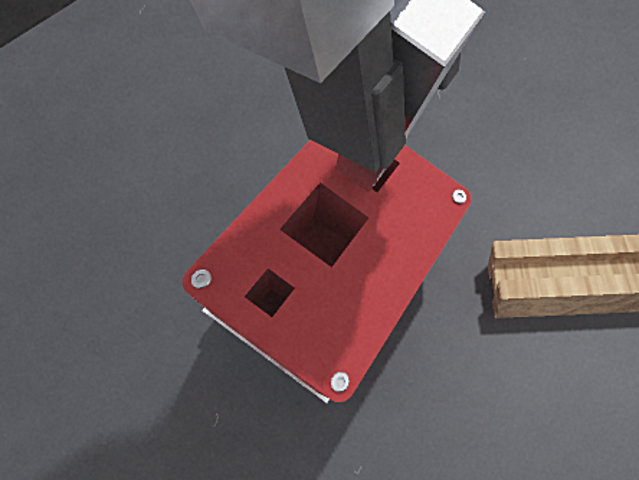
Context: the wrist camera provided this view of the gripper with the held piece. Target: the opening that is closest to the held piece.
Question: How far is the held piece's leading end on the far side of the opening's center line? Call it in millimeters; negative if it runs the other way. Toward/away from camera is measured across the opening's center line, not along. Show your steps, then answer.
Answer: Tip at (363, 165), opening at (372, 165)
Gap along the axis ≈ 4.3 mm
Pushed straight in, it lands at (362, 169)
Its miss has a component of 7.6 px towards the camera
Scale that way ≈ 2.31 px/mm
Offset = 7.6 / 2.31 = 3.3 mm
Answer: -3.3
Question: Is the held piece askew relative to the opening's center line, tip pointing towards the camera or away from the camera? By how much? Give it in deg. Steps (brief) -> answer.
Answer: If it were straight, the held piece would be seen about 25° from end-on
It's seen about 18° from end-on
Its back end leans 25 - 18 = 7° towards the camera, so its tip points away from the camera
Answer: 7 deg away
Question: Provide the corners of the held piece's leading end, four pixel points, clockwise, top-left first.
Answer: (359, 140), (389, 161), (368, 190), (337, 168)
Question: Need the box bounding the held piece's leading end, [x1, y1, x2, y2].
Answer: [337, 140, 389, 190]
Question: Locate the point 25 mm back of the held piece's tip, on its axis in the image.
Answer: (373, 143)
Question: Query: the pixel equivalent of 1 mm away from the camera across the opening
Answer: 2.3
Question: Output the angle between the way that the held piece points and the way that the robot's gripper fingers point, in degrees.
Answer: 21
